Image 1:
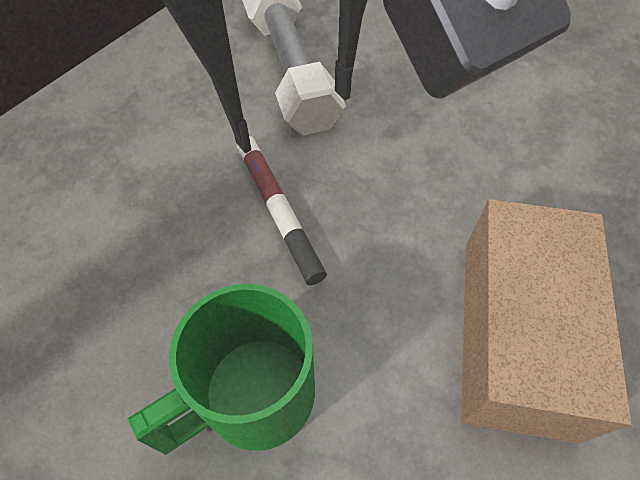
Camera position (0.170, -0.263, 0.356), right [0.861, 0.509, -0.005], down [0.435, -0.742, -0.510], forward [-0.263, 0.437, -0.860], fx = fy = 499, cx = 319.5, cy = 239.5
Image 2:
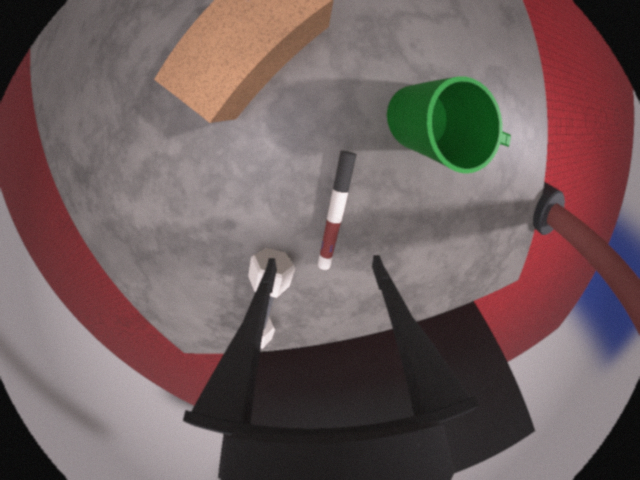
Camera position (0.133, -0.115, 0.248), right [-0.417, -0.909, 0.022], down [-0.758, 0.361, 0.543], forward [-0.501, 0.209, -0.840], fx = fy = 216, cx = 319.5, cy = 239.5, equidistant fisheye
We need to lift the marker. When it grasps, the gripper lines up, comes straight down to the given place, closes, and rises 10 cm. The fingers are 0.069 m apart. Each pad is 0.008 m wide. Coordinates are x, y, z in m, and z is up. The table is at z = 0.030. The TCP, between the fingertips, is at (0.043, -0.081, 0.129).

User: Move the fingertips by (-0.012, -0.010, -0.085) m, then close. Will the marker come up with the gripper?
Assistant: No
